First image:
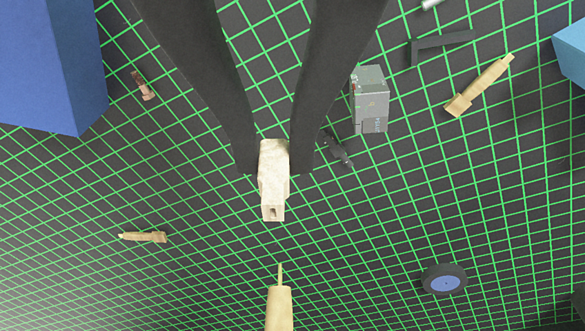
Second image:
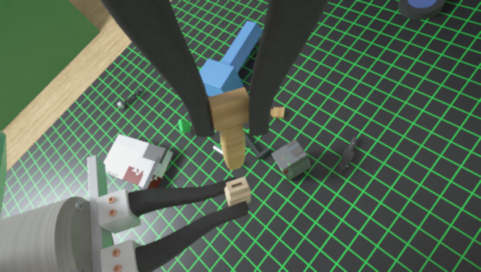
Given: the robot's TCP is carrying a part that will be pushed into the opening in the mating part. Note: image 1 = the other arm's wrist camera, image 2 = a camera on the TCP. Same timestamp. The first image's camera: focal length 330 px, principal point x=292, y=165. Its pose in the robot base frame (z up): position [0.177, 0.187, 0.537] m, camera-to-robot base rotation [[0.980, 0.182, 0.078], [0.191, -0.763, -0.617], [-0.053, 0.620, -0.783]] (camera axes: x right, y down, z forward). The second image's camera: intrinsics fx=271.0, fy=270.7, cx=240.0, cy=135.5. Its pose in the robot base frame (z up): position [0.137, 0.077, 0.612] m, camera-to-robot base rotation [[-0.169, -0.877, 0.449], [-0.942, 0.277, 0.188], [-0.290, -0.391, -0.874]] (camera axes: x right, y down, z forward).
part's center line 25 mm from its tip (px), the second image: x=233, y=142
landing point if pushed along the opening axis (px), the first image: x=281, y=214
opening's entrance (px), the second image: x=237, y=184
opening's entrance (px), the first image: x=273, y=213
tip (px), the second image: x=235, y=168
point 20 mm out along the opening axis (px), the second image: x=235, y=168
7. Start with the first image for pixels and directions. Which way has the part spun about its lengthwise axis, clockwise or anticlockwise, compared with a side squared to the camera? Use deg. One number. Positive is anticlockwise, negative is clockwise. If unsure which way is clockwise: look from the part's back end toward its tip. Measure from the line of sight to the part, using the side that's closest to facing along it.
2
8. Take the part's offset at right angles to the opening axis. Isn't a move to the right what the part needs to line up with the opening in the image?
No
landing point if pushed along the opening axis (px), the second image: x=236, y=180
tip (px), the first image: x=280, y=266
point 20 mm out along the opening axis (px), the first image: x=270, y=282
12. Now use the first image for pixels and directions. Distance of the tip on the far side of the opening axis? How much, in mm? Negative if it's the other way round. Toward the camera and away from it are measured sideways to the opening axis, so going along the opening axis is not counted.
0
